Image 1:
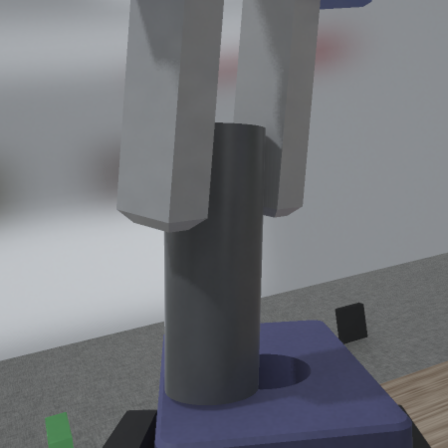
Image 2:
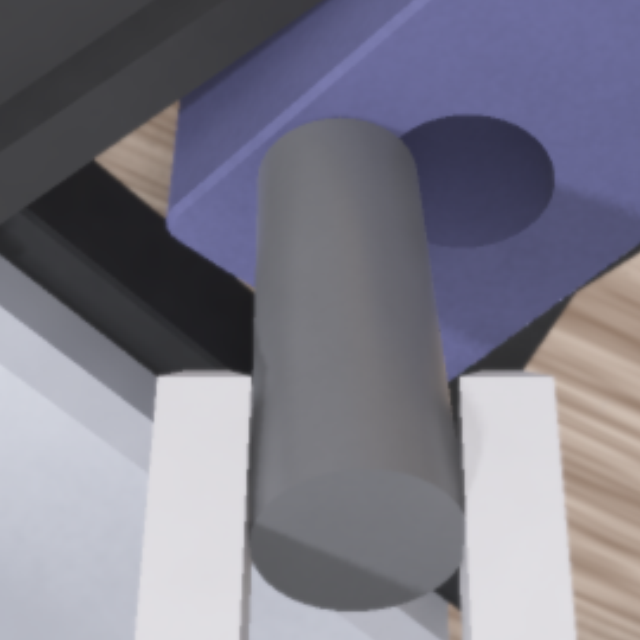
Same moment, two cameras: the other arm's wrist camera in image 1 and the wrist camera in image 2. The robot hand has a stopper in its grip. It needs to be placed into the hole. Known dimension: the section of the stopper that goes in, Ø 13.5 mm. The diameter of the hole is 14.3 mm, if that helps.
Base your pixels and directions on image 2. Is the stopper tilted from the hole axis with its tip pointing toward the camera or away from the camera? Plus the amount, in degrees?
away, 1 deg
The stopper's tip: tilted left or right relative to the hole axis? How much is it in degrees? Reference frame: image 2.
left, 3 deg
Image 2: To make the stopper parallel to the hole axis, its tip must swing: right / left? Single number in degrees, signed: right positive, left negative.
3
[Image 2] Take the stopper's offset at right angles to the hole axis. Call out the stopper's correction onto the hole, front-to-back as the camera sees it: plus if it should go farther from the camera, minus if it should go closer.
+1.1 mm
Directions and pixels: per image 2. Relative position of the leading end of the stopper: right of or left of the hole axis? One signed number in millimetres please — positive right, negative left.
-10.1
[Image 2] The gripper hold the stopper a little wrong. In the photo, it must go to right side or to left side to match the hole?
Right side
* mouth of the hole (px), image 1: (263, 370)
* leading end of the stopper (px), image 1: (212, 387)
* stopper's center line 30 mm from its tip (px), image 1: (214, 168)
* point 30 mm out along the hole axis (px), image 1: (261, 170)
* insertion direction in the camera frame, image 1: [0.01, 1.00, -0.01]
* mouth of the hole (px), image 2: (465, 183)
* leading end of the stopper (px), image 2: (337, 179)
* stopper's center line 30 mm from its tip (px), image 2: (355, 473)
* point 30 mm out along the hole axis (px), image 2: (484, 481)
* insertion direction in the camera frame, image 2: [0.00, -0.61, 0.79]
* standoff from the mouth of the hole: 0.5 mm
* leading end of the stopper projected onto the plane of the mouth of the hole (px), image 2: (337, 175)
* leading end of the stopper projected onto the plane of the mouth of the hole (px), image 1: (212, 391)
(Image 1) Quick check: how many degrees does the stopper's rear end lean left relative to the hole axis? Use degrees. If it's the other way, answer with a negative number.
-1
